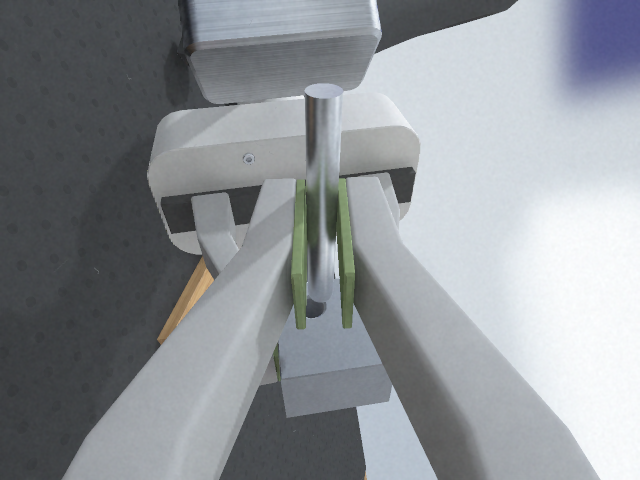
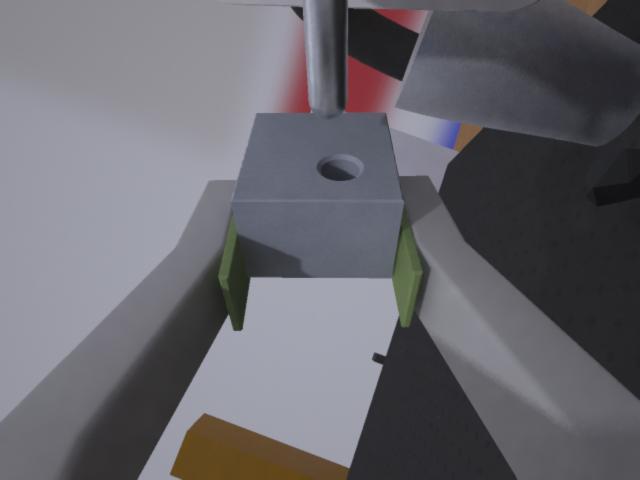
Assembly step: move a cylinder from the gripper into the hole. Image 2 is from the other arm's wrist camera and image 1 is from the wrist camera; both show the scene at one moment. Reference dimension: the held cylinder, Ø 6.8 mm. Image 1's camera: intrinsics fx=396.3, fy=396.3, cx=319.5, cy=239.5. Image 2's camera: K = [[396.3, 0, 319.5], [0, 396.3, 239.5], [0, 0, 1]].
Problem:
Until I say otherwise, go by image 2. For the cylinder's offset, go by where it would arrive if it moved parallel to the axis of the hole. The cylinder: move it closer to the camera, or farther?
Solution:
Closer

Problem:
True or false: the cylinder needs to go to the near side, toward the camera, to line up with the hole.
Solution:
True

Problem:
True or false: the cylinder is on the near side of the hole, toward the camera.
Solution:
False

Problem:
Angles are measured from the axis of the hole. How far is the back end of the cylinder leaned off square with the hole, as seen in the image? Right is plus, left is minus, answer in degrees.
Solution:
-2°

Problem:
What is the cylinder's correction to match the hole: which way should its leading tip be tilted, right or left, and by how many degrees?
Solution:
Left, 2 degrees

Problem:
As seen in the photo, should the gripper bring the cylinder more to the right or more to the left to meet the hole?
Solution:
It should bring it more to the right.

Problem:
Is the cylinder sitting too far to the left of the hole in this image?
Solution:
Yes

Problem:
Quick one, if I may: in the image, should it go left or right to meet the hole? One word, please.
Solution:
right
